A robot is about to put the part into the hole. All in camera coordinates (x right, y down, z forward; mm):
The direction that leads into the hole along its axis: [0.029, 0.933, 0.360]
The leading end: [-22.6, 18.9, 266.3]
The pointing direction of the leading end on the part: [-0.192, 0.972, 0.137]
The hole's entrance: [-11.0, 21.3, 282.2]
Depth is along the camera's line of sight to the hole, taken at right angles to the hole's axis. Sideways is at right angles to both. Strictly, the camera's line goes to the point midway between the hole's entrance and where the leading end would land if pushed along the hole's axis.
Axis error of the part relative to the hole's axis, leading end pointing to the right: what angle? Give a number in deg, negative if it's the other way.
-14

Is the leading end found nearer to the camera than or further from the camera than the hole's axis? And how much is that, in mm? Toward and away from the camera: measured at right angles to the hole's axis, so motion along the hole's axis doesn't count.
12.9 mm nearer

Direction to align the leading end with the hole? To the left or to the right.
right

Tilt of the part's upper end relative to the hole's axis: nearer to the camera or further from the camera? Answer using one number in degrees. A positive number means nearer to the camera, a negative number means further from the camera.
-12
